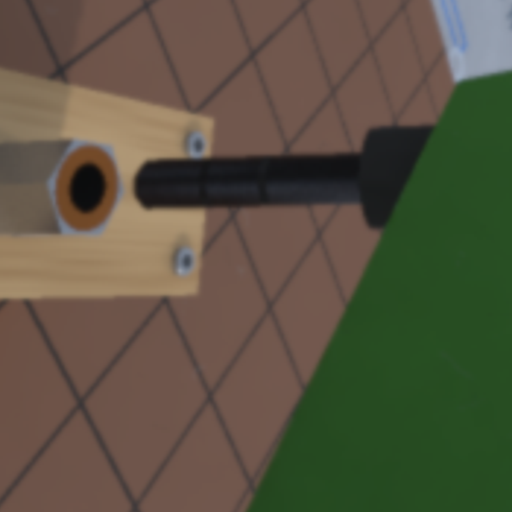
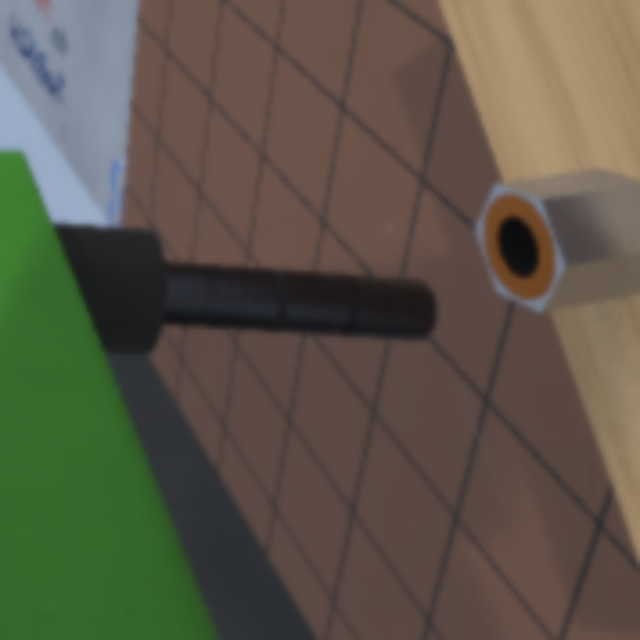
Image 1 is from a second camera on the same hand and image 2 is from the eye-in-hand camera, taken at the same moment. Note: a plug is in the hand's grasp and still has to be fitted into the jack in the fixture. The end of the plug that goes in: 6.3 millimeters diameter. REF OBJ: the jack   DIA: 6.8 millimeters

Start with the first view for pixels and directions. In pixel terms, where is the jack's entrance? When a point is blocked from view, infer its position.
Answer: (87, 187)
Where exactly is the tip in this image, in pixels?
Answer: (141, 184)
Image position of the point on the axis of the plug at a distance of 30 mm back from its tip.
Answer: (373, 177)
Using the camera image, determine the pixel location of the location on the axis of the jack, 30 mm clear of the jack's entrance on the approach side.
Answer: (278, 181)
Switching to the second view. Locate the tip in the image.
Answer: (427, 310)
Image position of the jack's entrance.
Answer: (518, 246)
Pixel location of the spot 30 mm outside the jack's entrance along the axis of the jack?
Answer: (265, 289)
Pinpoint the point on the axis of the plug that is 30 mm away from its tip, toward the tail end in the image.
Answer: (147, 291)
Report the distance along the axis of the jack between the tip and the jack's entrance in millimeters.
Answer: 13 mm
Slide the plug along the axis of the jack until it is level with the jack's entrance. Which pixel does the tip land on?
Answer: (536, 291)
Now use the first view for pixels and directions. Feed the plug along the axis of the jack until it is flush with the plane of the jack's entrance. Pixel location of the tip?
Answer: (59, 187)
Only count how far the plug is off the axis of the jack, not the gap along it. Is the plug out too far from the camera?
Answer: No
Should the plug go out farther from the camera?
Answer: Yes
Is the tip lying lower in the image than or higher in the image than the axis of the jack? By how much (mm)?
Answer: 0 mm
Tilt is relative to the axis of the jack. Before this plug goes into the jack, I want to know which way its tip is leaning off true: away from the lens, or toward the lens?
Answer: Toward the lens
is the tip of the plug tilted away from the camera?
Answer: no
